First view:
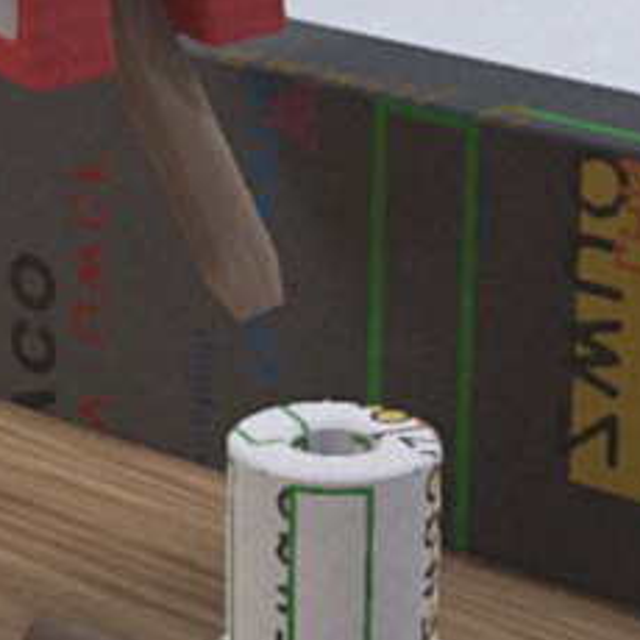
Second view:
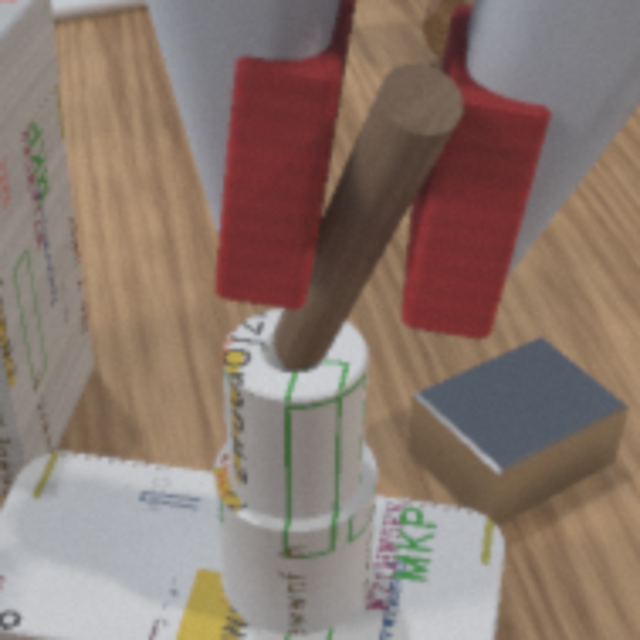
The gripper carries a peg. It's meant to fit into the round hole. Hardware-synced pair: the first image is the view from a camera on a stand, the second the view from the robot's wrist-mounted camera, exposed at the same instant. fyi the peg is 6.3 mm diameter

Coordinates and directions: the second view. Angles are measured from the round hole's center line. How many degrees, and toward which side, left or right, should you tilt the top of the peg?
10 degrees, left
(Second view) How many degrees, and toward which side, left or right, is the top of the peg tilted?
10 degrees, right
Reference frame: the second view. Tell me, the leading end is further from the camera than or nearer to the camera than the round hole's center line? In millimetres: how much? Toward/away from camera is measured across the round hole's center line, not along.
10.4 mm nearer
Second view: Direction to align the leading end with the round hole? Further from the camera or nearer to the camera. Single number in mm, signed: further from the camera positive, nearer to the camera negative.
10.4
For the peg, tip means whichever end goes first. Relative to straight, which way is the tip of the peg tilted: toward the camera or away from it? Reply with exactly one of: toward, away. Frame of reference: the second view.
away
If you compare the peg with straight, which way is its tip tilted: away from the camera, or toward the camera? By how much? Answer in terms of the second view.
Away from the camera, 28 degrees
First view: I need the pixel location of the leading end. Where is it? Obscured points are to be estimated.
(261, 312)
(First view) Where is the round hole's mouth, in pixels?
(334, 437)
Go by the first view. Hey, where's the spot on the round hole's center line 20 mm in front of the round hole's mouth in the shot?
(338, 207)
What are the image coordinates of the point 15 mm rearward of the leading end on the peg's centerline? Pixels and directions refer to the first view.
(188, 150)
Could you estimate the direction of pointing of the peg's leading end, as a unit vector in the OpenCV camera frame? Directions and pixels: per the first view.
[0.41, 0.91, 0.02]
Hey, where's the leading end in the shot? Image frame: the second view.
(295, 353)
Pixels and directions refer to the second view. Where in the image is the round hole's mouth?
(295, 350)
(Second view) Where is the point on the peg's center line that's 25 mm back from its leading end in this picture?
(344, 253)
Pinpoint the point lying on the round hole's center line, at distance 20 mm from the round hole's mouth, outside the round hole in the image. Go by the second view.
(295, 211)
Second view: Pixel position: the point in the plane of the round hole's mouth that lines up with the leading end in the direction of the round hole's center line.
(295, 407)
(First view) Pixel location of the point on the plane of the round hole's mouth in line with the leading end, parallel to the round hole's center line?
(260, 402)
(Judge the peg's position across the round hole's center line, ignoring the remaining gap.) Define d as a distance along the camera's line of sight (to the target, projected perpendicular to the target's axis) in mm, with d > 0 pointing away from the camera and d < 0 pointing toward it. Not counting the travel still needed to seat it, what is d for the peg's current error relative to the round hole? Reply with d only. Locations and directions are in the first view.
8.3
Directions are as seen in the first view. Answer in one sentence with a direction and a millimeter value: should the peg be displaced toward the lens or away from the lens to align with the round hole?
It should be displaced 8.3 mm toward the lens.
